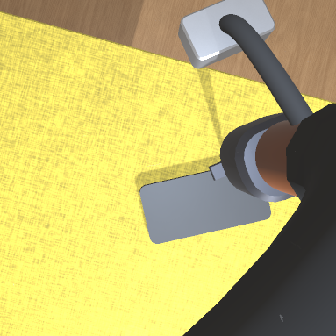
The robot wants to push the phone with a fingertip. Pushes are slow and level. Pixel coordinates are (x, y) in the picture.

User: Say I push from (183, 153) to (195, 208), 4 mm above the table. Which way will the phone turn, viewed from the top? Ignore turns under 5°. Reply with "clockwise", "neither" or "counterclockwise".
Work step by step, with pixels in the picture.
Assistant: In the picture, it goes mostly down.
The center of mass is at (204, 202).
The push's line passes left of the center of mass.
Pushing down, left of the center of mass, turns it counterclockwise.
Answer: counterclockwise
